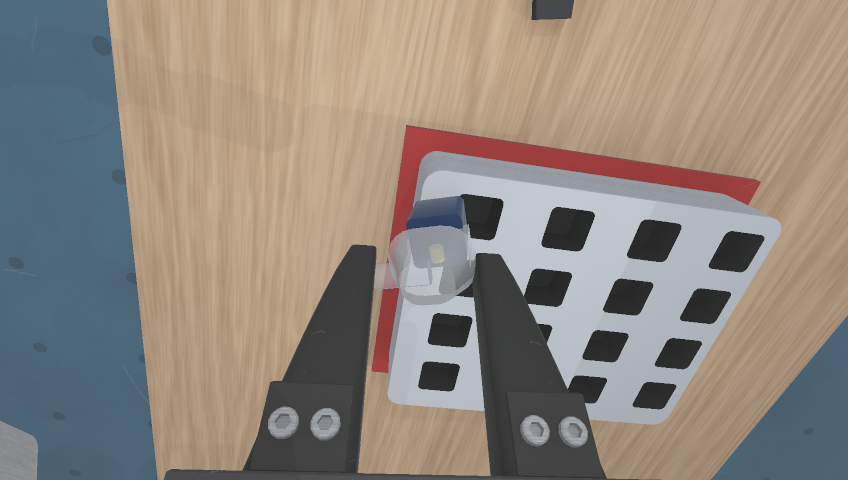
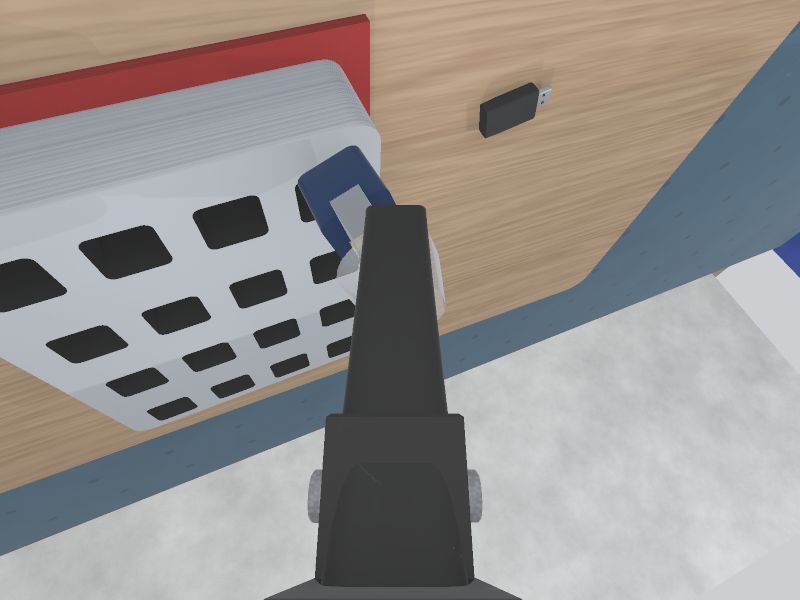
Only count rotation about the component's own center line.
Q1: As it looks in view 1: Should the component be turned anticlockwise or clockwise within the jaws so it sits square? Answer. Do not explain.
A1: clockwise

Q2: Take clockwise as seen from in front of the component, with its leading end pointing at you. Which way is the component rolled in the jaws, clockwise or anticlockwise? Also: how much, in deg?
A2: 15 degrees clockwise

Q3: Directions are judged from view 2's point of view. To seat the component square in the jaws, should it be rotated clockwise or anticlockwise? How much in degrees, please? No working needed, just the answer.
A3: 15 degrees clockwise

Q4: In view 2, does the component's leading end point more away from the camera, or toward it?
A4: away

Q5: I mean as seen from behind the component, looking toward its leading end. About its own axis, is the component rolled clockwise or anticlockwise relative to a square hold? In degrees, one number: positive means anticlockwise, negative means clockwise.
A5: 15
